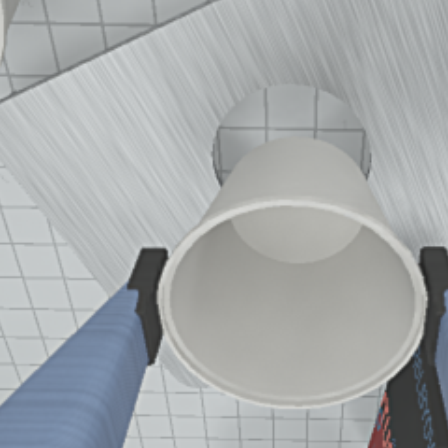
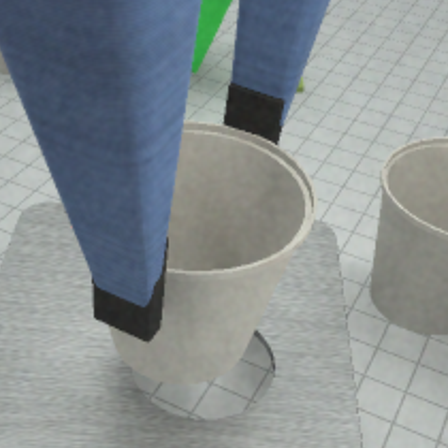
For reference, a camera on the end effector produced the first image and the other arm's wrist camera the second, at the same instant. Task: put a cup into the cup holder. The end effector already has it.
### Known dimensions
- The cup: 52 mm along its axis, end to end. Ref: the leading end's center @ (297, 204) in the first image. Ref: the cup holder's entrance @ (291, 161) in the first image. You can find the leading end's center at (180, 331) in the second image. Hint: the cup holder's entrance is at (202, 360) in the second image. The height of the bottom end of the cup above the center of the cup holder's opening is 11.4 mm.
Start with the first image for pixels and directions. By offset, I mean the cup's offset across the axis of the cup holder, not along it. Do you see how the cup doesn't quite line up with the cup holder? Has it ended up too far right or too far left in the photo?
It's ended up too far right.

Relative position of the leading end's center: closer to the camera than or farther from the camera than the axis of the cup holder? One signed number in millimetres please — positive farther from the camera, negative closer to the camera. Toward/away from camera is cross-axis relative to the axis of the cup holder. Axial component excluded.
7.7

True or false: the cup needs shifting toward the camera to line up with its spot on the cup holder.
True

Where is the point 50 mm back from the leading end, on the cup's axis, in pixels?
(292, 313)

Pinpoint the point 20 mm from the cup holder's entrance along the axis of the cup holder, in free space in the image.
(289, 196)

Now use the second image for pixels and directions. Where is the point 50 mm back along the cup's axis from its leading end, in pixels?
(190, 193)

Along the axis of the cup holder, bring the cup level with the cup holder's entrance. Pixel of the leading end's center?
(179, 355)

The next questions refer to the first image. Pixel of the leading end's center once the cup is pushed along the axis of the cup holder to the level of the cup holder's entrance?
(298, 184)

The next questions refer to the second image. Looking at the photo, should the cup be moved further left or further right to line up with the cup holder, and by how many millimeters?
Further right, 7.8 mm

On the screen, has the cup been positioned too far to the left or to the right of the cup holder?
It has been positioned too far to the left.
